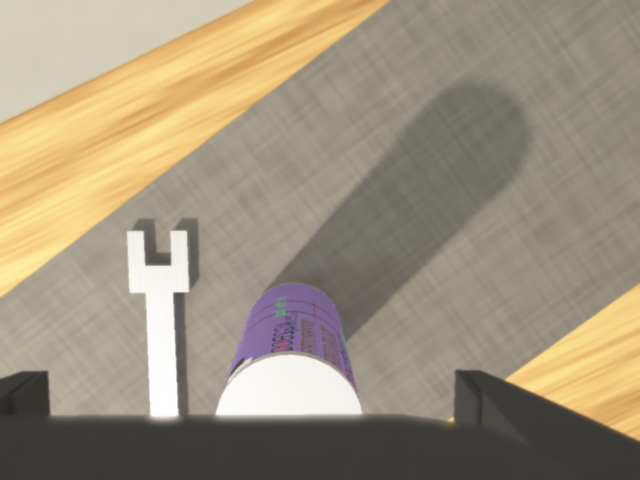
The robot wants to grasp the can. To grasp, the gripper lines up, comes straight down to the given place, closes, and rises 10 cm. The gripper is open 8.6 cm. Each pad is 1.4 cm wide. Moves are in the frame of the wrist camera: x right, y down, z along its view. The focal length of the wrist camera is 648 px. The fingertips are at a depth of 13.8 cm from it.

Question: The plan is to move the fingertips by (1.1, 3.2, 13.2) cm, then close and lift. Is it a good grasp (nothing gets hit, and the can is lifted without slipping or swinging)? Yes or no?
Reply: Yes

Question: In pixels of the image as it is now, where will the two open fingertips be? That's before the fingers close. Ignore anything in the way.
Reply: (209, 397) and (414, 397)

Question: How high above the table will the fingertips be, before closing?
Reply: 9.6 cm

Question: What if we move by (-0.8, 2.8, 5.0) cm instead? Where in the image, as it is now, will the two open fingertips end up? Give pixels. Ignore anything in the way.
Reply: (92, 455) and (389, 454)
